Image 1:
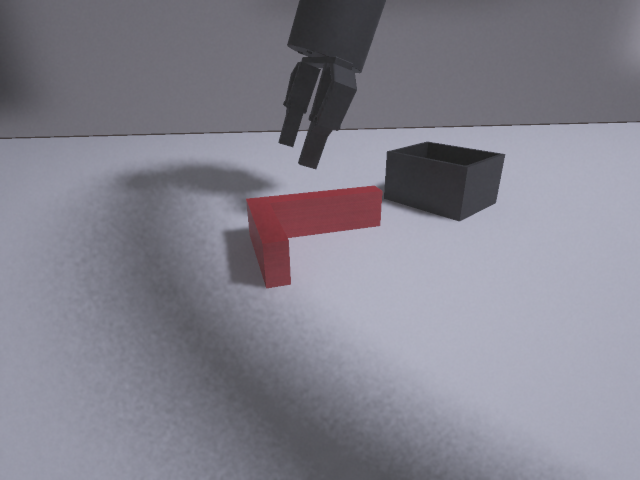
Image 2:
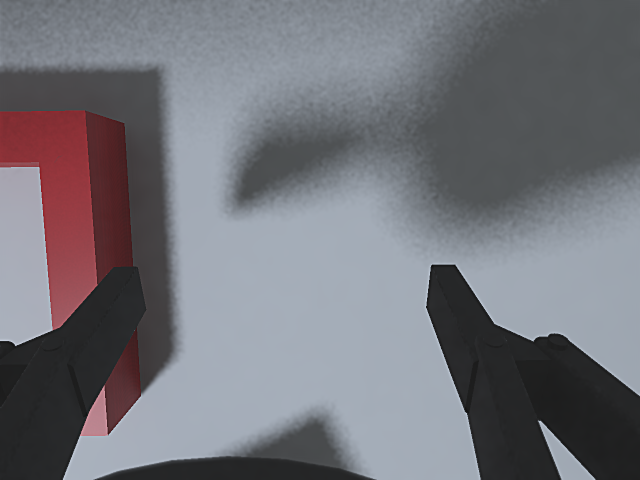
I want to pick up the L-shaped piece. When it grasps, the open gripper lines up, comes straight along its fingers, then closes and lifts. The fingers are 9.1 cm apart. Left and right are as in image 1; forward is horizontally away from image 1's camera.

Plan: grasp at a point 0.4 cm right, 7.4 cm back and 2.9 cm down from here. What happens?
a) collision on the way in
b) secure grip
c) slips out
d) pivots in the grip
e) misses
b
